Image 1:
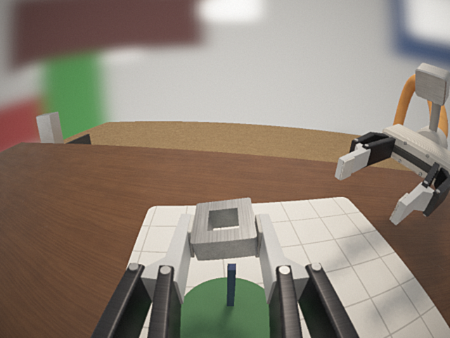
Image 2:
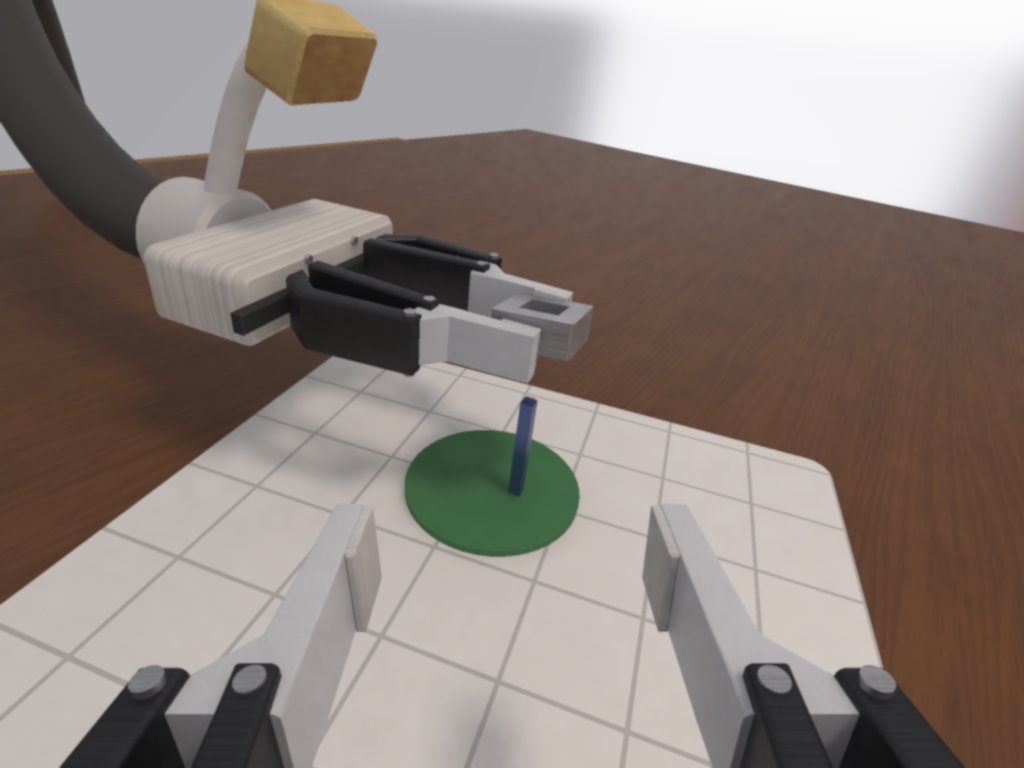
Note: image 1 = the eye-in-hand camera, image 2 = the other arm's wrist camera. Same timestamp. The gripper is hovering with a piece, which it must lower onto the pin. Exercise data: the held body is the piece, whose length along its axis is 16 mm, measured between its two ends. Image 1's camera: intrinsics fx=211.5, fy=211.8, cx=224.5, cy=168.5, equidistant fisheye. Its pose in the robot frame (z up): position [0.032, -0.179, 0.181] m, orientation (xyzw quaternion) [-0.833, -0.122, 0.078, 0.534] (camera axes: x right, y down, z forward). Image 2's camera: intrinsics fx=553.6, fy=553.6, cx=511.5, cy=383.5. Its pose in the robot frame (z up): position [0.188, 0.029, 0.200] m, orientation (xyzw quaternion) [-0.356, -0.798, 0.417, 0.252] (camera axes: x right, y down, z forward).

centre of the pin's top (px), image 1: (231, 265)
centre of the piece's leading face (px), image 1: (226, 237)
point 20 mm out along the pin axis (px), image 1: (232, 246)
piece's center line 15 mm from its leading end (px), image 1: (223, 219)
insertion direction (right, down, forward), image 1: [0.00, 0.91, 0.42]
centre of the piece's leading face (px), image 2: (540, 341)
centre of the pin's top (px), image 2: (529, 398)
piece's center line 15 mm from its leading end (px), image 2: (544, 308)
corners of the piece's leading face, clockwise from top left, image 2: (487, 344), (517, 324), (588, 339), (568, 362)
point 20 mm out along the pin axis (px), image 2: (535, 361)
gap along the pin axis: 27.9 mm
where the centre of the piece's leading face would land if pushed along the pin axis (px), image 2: (532, 395)
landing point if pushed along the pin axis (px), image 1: (226, 265)
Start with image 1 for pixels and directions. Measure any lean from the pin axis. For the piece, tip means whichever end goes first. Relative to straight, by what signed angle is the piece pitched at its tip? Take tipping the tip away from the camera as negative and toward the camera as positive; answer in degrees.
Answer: -4°
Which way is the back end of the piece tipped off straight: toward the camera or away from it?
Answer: The back end is tipped toward the camera.
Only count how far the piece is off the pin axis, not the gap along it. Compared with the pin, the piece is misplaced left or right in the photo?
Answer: Left
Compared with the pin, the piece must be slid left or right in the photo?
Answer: Right
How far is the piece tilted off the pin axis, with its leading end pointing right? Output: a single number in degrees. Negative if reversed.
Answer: +8
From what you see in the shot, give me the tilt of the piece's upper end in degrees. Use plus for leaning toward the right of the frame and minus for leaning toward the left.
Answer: -8°
